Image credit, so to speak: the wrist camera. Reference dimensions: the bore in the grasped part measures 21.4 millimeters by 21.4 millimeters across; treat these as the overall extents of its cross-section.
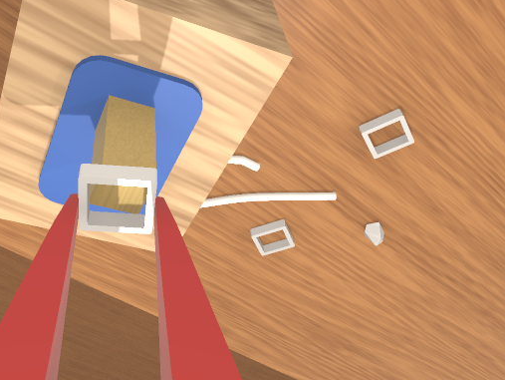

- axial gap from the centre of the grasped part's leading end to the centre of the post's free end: 1.0 mm
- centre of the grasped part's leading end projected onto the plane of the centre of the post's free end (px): (118, 191)
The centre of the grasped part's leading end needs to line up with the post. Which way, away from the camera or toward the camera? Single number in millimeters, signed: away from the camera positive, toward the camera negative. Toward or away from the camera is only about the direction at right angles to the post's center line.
0.3
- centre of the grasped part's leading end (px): (117, 192)
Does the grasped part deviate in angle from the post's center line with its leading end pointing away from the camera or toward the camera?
away
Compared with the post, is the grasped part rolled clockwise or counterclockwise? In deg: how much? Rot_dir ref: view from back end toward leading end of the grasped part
counterclockwise, 16 degrees
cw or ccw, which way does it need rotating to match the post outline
cw
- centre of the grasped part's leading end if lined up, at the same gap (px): (121, 193)
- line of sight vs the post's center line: 46 degrees
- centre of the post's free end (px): (121, 191)
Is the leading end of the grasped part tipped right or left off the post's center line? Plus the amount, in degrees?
right, 1 degree
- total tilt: 3 degrees
